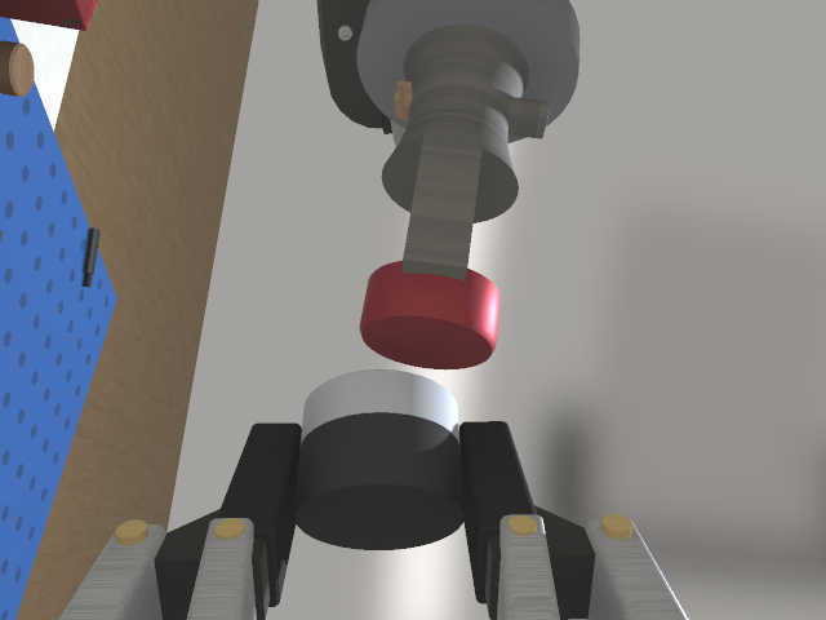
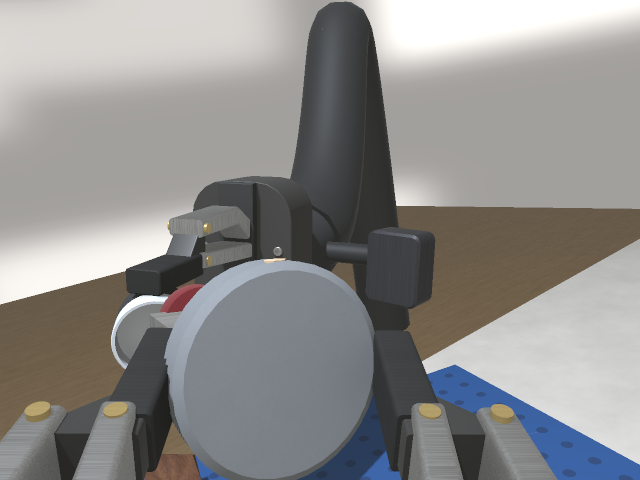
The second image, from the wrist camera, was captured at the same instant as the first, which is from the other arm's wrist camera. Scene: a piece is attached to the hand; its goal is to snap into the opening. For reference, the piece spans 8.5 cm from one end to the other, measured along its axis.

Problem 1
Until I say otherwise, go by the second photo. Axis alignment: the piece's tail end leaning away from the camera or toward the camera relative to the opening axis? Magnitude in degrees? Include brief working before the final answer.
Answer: Leading end at (194, 320)
50 mm back along its center line: (238, 346)
If it were straight, that would be at (200, 376)
The difference has a component of 25.7 px toward the camera
At about 3.17 px/mm, that's 25.7 / 3.17 = 8.1 mm
Its tail end leans asin(8.1 / 50) = 9° that way, so its leading end points away from the camera
Answer: 9 degrees toward

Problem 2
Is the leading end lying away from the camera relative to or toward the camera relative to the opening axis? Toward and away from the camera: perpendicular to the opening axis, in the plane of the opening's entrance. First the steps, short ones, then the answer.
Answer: The second photo: leading end at (194, 320), opening at (155, 340)
The first photo: leading end at (426, 344), opening at (381, 411)
Let g be the gap along the axis, d the offset away from the second photo's camera, and s the offset to the right in the second photo
s ≈ 14.6 mm
In the second photo it looks -7.9 mm out along the axis: 0.36 g + 0.93 d - 0.08 s = -7.9
In the first photo it looks 13.3 mm out along the axis: 0.86 g - 0.02 d + 0.51 s = 13.3
Solving: g = 6.6 mm, d = -9.8 mm
Answer: Toward

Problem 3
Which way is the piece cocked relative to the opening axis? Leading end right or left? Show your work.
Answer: Leading end at (194, 320)
50 mm back along its center line: (238, 346)
If it were straight, that would be at (200, 376)
The difference has a component of 38.5 px right
At about 3.43 px/mm, that's 38.5 / 3.43 = 11.2 mm
Its tail end leans asin(11.2 / 50) = 13° that way, so its leading end points left
Answer: Left

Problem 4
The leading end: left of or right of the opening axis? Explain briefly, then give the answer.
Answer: Leading end at (194, 320), opening at (155, 340)
Gap along the axis ≈ 6.6 mm
Pushed straight in, it lands at (193, 314)
Its miss has a component of 38.6 px right
Scale that way ≈ 2.65 px/mm
Offset = 38.6 / 2.65 = 14.6 mm
Answer: Right
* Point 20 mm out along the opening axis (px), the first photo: (381, 335)
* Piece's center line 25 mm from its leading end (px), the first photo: (441, 240)
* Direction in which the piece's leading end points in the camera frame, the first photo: [-0.14, 0.89, -0.43]
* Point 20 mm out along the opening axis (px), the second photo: (153, 361)
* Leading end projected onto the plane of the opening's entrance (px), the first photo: (427, 372)

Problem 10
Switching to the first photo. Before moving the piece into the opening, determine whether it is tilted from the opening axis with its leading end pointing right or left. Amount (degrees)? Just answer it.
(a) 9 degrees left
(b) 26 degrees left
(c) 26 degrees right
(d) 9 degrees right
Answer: a

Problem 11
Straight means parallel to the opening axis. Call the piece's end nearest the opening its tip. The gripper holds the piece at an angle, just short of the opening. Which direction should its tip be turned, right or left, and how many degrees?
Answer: Right, 9 degrees
